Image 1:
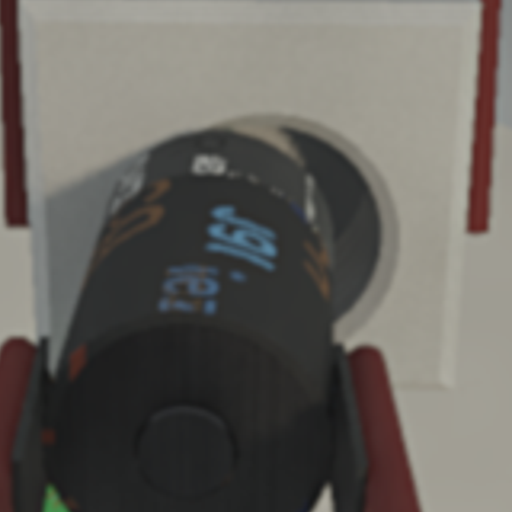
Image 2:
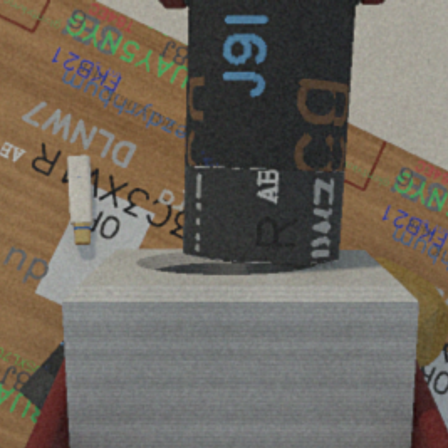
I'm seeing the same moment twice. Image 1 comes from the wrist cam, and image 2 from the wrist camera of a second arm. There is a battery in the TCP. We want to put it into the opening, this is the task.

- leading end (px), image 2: [260, 256]
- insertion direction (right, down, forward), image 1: [0.00, -0.46, 0.89]
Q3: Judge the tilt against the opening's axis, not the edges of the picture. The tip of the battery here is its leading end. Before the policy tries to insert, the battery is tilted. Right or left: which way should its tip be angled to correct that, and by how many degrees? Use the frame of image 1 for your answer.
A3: Left, 2.2 degrees
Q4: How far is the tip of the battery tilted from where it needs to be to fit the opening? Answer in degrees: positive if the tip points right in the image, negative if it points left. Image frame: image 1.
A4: +2.2°
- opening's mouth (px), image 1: [267, 244]
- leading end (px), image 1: [217, 240]
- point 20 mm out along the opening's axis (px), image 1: [269, 309]
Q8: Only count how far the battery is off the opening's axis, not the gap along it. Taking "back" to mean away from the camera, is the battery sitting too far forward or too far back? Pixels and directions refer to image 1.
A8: too far forward
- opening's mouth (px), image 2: [227, 261]
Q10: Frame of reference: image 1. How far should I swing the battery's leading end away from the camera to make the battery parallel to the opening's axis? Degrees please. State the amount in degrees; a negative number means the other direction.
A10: 1.8
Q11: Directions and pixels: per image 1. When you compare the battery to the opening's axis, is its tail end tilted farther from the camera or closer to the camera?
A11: farther
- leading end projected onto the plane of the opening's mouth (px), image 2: [260, 262]
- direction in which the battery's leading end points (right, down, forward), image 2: [-0.04, 0.97, 0.25]
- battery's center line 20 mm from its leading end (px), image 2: [266, 131]
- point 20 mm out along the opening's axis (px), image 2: [226, 137]
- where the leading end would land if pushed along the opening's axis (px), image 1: [218, 237]
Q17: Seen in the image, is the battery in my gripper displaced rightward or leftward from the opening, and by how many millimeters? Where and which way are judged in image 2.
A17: Rightward, 6 mm
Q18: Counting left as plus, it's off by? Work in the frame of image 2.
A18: -6 mm
